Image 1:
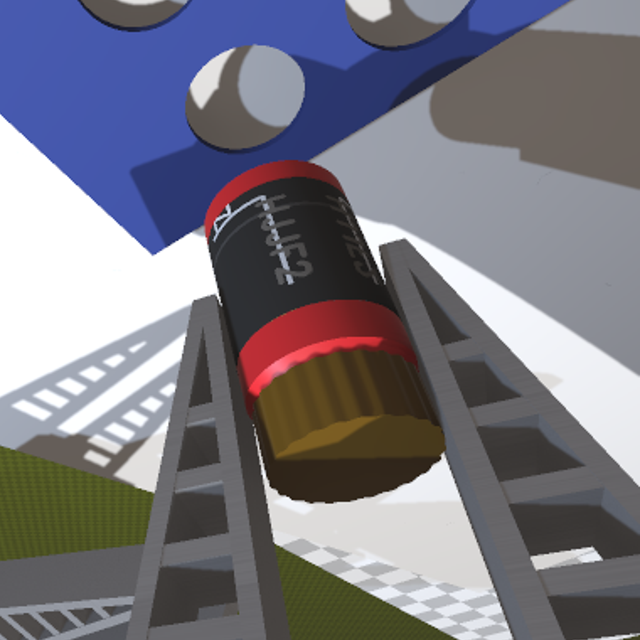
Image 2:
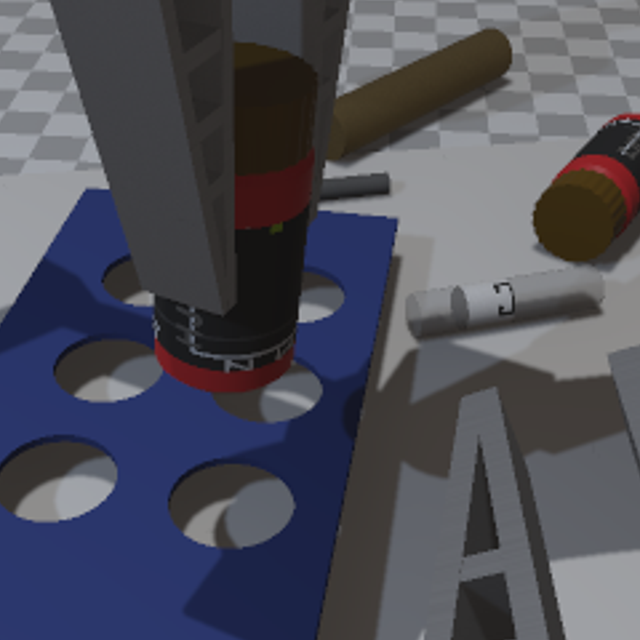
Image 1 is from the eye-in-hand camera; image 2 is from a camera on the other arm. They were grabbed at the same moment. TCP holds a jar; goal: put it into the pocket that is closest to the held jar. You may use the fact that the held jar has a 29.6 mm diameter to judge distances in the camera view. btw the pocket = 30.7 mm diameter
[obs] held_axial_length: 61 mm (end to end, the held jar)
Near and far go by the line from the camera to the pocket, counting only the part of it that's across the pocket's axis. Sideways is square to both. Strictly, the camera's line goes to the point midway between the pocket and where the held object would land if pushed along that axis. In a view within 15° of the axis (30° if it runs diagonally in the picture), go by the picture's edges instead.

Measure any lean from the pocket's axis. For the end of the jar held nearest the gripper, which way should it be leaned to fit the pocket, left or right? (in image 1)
left
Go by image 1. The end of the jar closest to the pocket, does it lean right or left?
It leans left.
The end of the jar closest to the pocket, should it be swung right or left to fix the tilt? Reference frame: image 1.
It should be swung right.
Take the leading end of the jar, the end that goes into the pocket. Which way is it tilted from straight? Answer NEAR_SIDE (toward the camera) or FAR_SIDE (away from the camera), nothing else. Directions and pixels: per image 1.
NEAR_SIDE
